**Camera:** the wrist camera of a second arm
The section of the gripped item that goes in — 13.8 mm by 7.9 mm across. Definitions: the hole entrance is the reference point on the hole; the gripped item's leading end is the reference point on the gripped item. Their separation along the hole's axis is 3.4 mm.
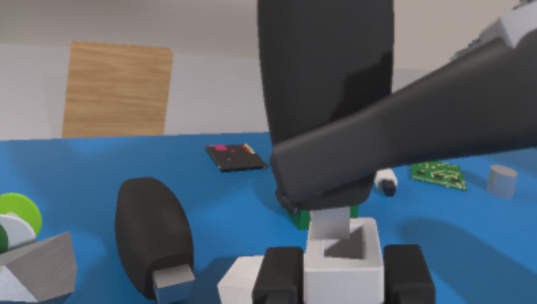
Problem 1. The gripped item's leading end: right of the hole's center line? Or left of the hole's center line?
left

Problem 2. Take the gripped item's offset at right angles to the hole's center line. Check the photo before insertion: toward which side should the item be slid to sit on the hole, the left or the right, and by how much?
The right, 3 mm

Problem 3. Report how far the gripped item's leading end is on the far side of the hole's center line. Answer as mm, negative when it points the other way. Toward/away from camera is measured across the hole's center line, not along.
+2

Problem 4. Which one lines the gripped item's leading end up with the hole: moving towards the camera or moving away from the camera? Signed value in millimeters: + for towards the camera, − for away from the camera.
+2

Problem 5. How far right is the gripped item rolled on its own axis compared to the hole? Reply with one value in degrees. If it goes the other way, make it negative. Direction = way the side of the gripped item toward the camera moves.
+9

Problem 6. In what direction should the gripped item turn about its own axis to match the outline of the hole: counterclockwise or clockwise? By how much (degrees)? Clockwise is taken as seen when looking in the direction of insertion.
9 deg clockwise

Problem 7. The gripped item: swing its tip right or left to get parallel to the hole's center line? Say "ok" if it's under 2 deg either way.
ok

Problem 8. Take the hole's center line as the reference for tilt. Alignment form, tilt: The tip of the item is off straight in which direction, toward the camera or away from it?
The tip is off straight by 11° away from the camera.

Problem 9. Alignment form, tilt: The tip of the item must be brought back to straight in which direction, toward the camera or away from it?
The tip must be brought back 11° toward the camera.
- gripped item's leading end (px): (328, 222)
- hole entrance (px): (343, 240)
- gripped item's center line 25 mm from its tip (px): (325, 125)
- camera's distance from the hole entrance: 11.2 cm
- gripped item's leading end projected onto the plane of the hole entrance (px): (328, 237)
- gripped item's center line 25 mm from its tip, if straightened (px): (326, 118)
